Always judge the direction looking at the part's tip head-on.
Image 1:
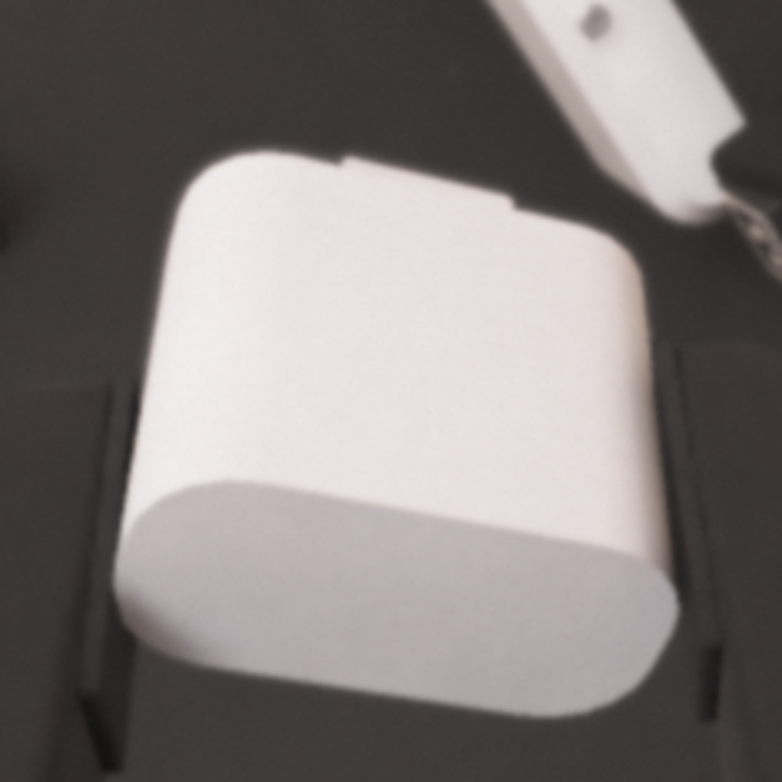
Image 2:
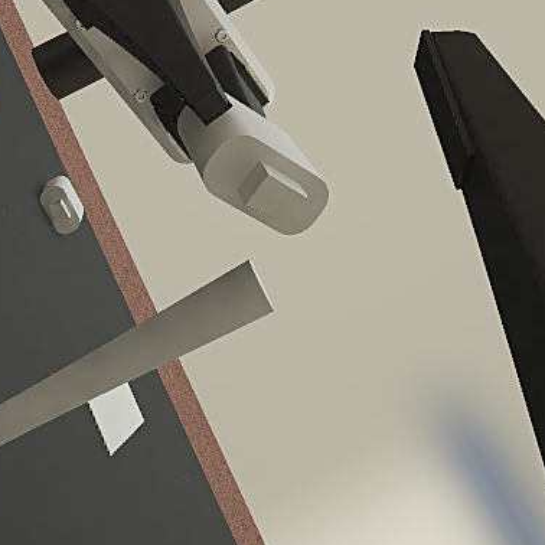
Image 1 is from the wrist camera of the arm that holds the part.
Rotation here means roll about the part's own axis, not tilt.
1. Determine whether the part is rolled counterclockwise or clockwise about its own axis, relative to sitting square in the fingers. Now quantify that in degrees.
19.3° counterclockwise
